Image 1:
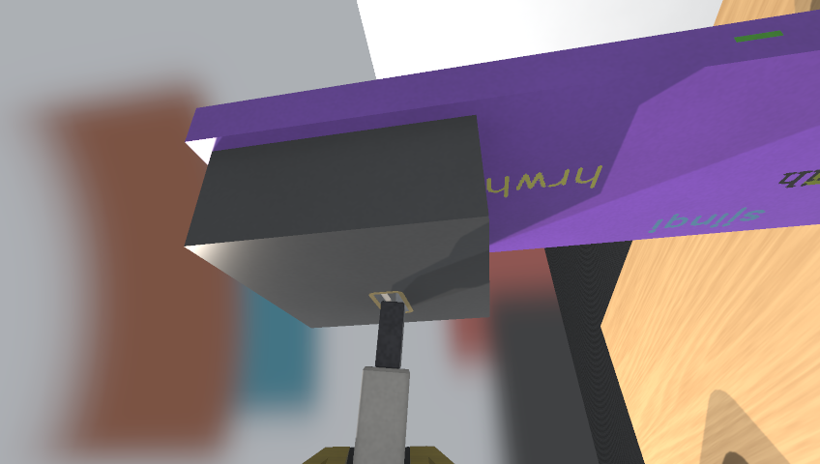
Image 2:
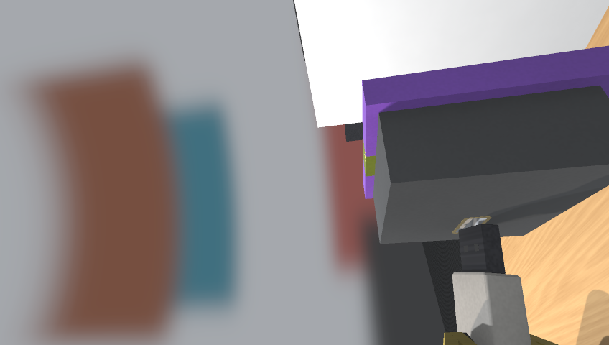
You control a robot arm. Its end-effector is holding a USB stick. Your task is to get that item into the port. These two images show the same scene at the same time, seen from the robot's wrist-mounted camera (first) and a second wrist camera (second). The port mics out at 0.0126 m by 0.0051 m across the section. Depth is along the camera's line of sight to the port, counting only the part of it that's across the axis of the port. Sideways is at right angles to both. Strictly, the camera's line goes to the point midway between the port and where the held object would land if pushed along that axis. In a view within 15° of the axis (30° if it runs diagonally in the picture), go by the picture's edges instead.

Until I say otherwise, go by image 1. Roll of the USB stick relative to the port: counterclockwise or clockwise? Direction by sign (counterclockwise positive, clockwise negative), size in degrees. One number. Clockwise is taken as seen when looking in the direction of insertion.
-10.7
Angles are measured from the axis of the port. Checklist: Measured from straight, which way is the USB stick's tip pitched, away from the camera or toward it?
The tip is pitched 9.7° toward the camera.
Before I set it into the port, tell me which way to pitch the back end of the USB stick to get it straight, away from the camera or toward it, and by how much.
Toward the camera by 9.7°
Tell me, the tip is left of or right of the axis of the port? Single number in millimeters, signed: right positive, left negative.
0.3
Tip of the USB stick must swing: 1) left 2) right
1
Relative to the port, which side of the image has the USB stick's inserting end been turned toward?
Right
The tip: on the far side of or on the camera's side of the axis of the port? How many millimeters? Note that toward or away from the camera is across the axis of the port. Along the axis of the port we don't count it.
Camera's side, 2.2 mm
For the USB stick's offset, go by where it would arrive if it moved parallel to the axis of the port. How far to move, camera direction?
2.2 mm away from the camera.
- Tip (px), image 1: (393, 305)
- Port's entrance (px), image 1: (392, 303)
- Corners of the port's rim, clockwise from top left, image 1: (372, 294), (398, 292), (409, 311), (387, 312)
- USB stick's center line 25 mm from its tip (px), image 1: (382, 442)
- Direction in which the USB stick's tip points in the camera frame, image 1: [0.07, -0.94, 0.32]
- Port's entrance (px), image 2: (470, 225)
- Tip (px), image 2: (476, 227)
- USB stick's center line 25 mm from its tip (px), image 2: (489, 329)
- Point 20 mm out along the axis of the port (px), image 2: (492, 302)
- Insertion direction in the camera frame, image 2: [-0.01, -0.88, 0.48]
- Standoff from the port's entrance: 1.3 mm
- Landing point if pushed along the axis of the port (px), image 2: (475, 223)
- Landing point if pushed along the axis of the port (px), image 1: (393, 300)
